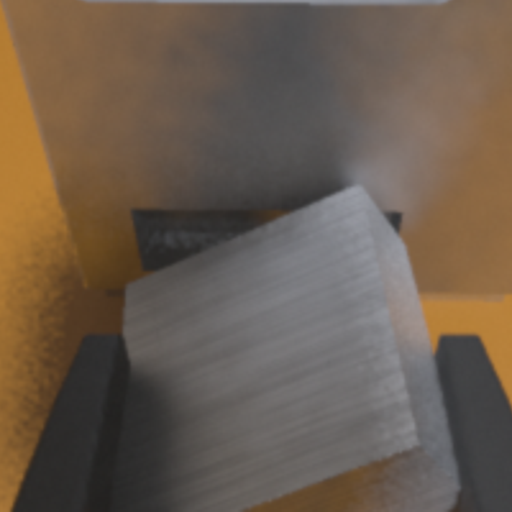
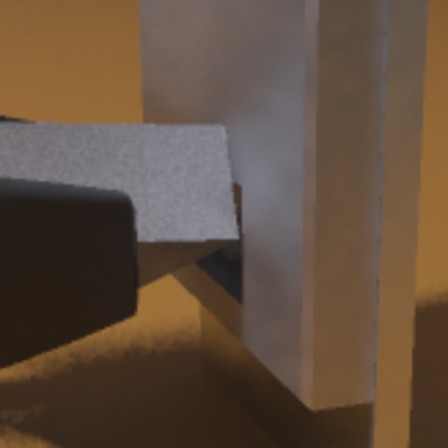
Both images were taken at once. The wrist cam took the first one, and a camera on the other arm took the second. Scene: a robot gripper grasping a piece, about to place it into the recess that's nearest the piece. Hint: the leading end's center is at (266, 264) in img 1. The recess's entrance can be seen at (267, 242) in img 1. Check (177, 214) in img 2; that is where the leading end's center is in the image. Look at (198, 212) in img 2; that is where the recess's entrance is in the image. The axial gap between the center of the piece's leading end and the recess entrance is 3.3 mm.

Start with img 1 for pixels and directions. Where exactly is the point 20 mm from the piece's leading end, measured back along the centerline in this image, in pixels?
(279, 405)

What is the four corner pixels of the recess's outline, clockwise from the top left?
(130, 208), (403, 211), (392, 274), (142, 271)

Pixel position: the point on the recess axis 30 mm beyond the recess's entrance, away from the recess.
(260, 474)

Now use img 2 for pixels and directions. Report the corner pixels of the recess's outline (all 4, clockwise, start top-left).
(159, 128), (242, 186), (242, 306), (162, 233)

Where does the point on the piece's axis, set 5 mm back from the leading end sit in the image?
(147, 214)

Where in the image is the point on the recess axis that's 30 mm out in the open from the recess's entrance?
(2, 230)

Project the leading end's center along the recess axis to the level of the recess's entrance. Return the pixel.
(198, 212)

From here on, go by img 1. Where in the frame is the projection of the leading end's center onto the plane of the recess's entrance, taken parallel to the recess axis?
(267, 242)

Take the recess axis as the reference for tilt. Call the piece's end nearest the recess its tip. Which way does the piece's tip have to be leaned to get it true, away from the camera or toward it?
Toward

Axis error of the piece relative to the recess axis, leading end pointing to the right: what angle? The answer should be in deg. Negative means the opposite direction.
-6.3

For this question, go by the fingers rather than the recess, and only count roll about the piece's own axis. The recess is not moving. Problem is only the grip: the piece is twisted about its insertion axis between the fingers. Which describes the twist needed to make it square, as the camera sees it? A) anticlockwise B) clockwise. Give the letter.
B

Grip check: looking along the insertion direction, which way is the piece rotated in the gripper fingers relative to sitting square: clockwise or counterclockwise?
Counterclockwise

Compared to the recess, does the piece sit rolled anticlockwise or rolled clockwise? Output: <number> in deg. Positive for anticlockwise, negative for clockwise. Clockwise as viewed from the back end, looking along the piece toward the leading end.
27.5

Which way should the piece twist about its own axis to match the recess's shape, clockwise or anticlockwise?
clockwise

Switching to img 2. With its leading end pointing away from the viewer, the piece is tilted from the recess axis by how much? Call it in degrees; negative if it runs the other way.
8.0

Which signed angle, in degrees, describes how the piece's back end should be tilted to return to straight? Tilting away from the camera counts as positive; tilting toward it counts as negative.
+8.0°
